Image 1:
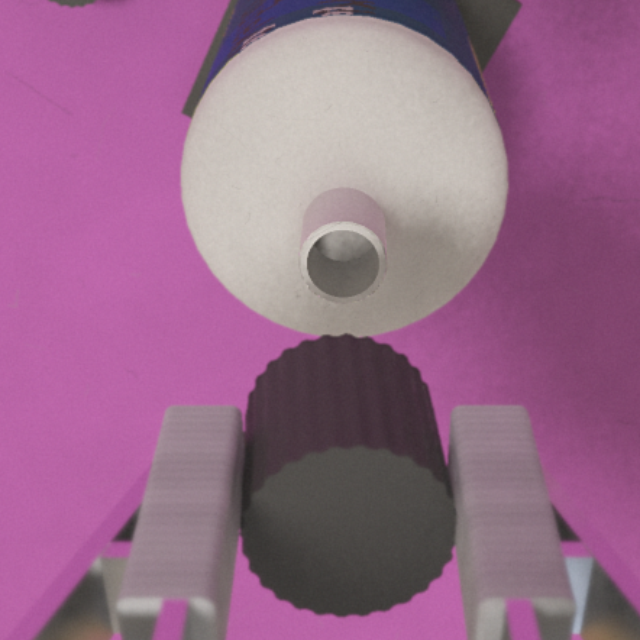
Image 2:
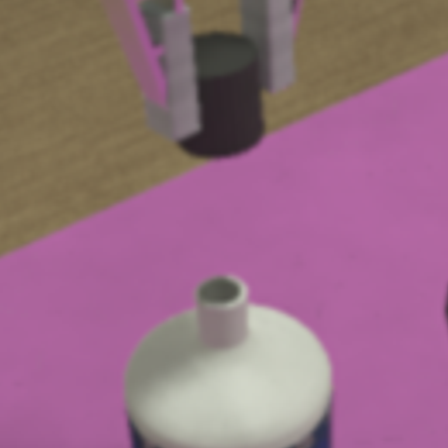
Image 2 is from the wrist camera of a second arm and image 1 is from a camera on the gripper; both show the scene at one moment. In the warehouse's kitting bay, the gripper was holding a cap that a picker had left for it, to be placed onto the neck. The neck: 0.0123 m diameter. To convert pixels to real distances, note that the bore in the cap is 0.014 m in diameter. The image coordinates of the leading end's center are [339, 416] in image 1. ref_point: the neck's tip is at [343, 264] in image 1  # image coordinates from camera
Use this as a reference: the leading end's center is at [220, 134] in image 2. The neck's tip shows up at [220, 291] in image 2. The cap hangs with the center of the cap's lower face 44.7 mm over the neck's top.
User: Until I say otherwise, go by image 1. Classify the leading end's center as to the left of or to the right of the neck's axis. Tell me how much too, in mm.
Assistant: 0 mm

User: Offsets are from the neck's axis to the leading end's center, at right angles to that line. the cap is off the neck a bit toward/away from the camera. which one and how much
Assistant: toward, 4 mm

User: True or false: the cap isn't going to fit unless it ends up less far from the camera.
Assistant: False

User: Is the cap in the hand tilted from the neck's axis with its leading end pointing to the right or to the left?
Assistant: left

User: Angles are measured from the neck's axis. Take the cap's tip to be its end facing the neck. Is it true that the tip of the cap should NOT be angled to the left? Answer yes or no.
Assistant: yes
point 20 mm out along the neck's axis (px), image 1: [341, 334]
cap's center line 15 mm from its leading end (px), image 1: [347, 505]
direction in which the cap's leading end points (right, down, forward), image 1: [-0.05, -0.58, 0.81]
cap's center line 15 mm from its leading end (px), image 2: [213, 72]
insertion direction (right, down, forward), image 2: [0.06, 0.85, 0.52]
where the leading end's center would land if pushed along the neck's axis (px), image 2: [231, 298]
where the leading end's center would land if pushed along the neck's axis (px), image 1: [342, 238]

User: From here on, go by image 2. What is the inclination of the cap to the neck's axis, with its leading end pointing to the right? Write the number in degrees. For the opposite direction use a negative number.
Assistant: +2.4

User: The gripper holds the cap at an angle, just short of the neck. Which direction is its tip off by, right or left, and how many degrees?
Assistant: Right, 2.4 degrees

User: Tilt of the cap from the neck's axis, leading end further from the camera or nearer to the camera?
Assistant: further

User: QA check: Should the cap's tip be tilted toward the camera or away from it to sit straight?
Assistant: The tip should be tilted 2.4° toward the camera.
